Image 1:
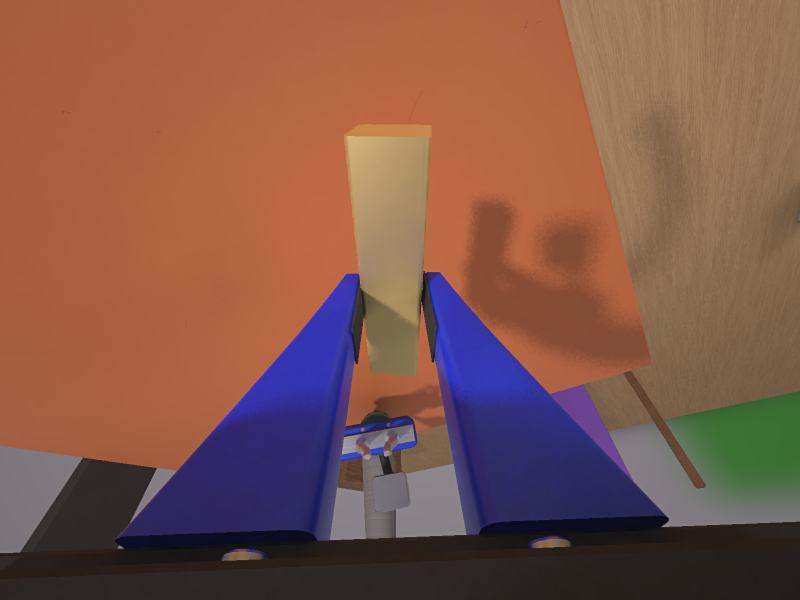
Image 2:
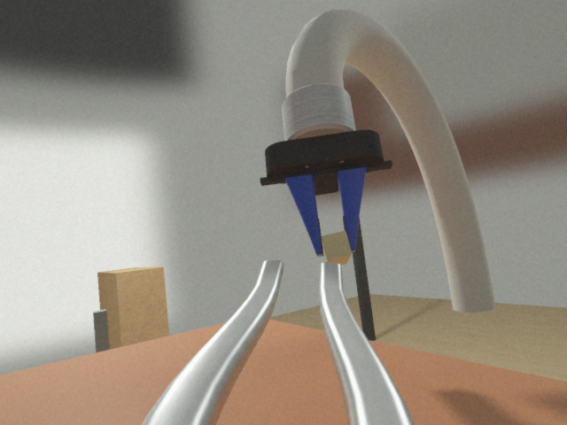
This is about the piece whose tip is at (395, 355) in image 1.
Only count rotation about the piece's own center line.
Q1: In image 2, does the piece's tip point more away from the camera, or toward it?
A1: Toward
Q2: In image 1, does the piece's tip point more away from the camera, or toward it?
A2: Away
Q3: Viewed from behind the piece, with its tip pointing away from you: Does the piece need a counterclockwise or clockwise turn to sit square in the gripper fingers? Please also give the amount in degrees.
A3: Counterclockwise, 6.8°
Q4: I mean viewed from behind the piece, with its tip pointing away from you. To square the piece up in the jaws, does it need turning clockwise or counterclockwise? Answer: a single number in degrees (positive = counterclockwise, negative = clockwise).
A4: 6.8
